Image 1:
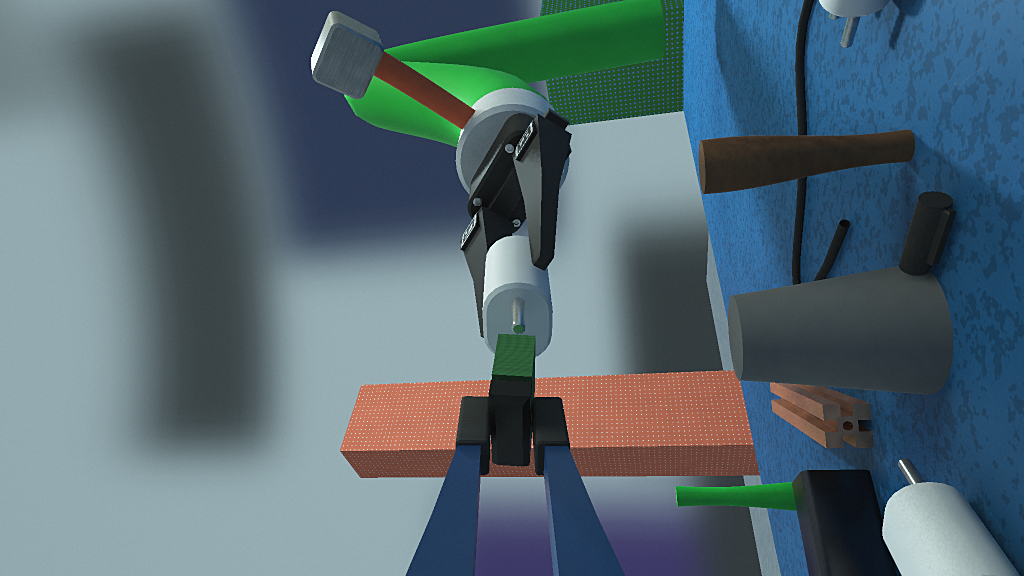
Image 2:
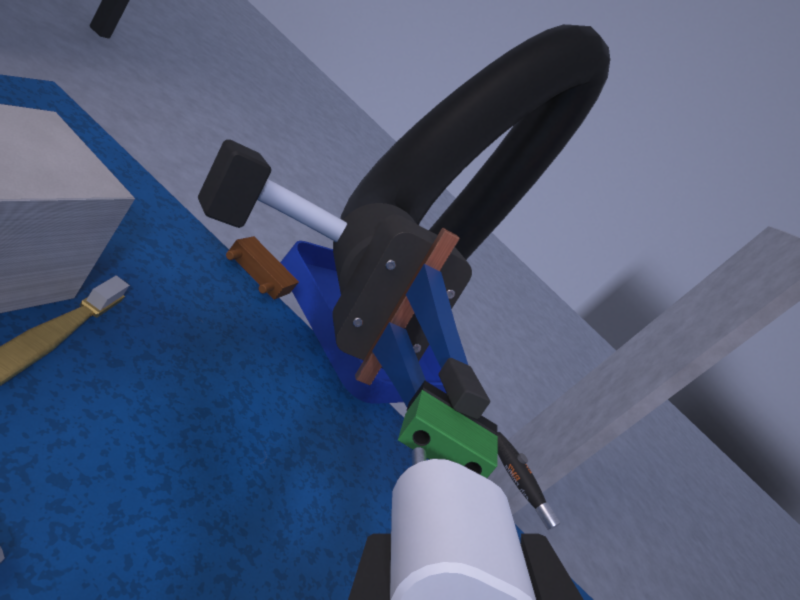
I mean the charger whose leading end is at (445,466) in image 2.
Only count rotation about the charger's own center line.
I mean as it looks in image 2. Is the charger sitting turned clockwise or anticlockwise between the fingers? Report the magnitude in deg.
clockwise, 31.0°

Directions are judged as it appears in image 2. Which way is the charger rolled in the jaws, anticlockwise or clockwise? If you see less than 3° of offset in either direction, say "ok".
clockwise
